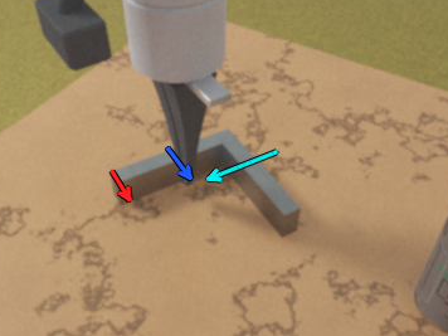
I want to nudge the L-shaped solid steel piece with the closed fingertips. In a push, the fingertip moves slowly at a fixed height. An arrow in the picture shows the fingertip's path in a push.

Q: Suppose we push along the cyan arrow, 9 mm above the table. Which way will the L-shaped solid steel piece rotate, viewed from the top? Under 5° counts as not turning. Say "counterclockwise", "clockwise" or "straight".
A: straight
